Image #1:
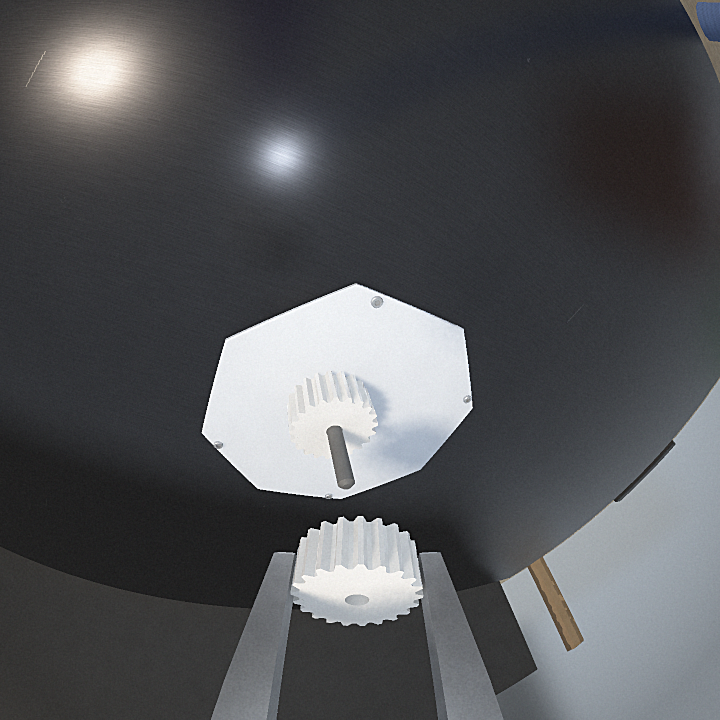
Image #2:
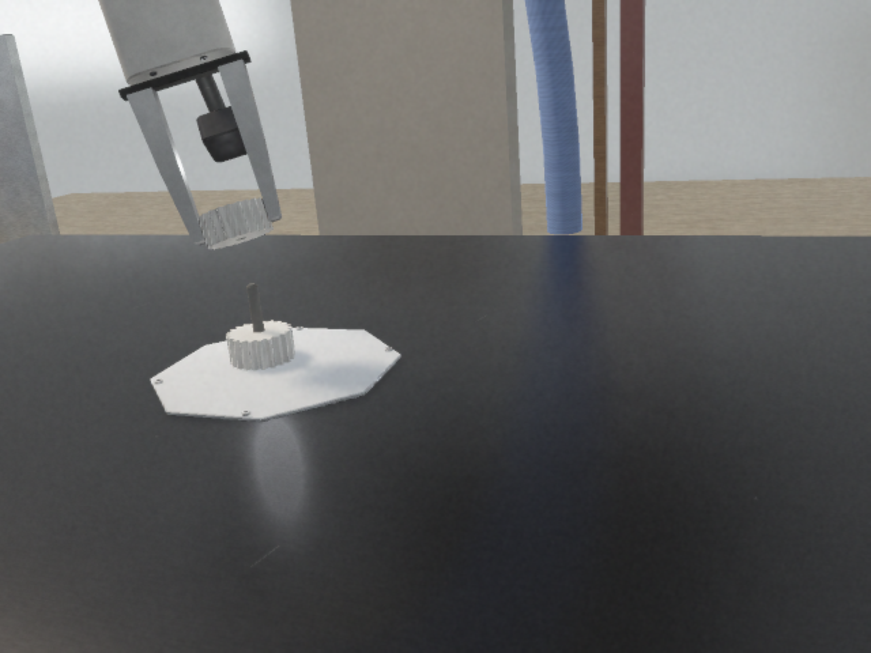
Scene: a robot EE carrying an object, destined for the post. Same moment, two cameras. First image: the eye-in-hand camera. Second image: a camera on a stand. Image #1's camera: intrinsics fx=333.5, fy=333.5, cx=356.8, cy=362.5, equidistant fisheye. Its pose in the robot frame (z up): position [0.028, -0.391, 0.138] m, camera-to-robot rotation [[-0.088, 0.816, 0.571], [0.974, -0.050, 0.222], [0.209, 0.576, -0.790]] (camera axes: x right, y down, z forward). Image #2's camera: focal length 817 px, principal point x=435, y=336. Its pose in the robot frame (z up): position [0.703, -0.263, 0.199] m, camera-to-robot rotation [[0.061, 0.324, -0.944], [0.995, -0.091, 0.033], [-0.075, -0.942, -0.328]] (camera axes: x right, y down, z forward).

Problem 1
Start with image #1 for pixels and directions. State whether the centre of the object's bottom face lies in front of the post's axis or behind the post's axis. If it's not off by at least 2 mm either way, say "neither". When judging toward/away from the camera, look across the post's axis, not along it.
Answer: neither

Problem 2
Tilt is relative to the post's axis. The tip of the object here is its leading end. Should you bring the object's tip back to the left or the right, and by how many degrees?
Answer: The left, 10°

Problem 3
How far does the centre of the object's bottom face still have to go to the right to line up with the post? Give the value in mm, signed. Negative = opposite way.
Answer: 3

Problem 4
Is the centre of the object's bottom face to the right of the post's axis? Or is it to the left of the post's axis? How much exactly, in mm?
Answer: Left, 3 mm

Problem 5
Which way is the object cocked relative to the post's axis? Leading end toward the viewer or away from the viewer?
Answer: Away
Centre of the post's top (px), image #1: x=347, y=486
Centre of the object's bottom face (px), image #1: x=357, y=554
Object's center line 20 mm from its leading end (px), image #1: x=357, y=597
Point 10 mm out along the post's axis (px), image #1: x=351, y=505
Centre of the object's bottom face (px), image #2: x=240, y=239
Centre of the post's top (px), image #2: x=251, y=284
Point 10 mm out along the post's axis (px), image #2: x=249, y=269
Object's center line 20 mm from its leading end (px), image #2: x=231, y=210
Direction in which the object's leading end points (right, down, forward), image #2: [0.31, 0.95, 0.07]
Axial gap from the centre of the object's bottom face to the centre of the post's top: 32 mm
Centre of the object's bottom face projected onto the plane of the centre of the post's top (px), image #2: x=248, y=284
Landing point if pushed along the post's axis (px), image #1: x=341, y=489

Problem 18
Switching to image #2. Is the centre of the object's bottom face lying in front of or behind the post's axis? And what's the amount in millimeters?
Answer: In front, 1 mm
